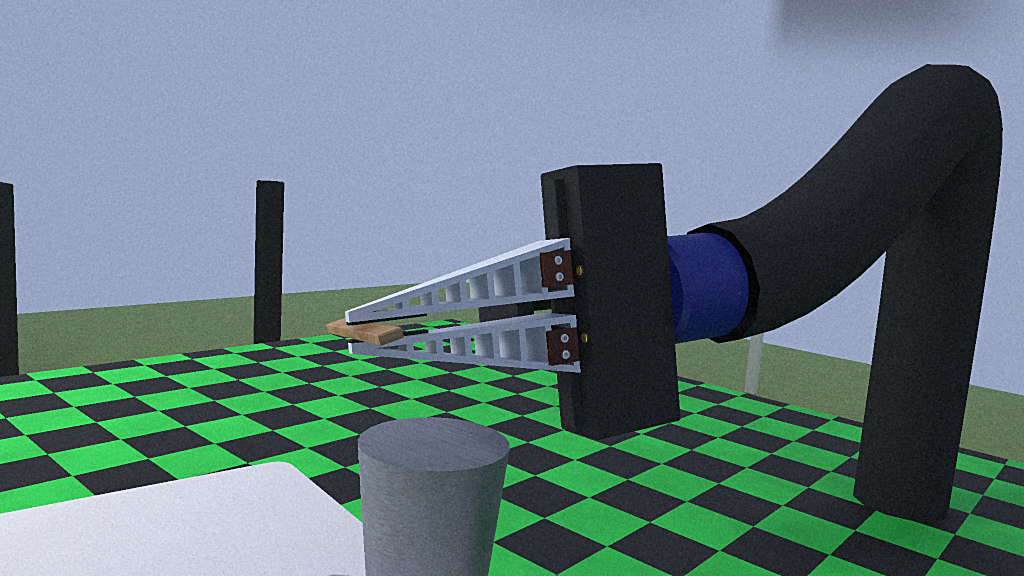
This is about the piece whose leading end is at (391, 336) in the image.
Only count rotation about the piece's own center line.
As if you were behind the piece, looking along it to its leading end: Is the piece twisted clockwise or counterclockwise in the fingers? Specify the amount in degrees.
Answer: 12° clockwise
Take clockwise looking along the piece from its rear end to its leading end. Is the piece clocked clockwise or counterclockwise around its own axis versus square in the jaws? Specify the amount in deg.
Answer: 12° clockwise
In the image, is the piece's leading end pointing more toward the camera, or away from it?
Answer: Toward
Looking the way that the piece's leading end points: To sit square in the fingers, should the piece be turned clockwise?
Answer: No
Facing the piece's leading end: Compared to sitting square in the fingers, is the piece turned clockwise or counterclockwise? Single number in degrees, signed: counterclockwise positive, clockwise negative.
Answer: 12
